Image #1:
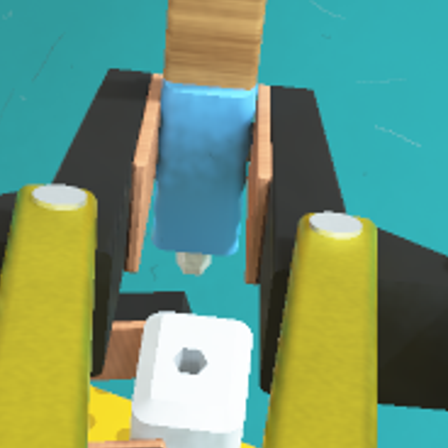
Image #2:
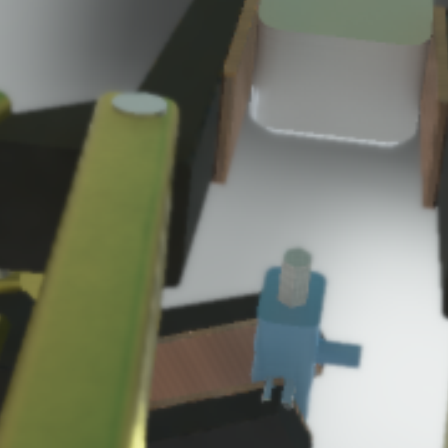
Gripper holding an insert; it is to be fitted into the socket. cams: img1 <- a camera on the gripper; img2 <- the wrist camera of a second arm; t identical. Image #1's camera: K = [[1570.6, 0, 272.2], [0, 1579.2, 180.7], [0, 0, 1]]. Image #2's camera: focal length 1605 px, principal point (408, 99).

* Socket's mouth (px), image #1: (190, 361)
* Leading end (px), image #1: (193, 263)
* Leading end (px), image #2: (297, 257)
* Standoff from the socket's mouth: 22 mm
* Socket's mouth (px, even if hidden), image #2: (331, 114)
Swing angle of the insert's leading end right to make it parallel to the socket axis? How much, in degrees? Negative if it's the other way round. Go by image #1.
0
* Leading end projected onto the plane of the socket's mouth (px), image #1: (182, 372)
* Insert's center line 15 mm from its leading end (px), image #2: (287, 341)
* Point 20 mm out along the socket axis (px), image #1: (200, 264)
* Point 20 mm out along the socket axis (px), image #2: (315, 240)
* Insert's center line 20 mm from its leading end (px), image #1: (203, 150)
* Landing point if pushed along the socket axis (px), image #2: (313, 117)
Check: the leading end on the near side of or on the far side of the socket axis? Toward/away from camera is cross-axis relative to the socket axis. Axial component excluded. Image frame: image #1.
Near side
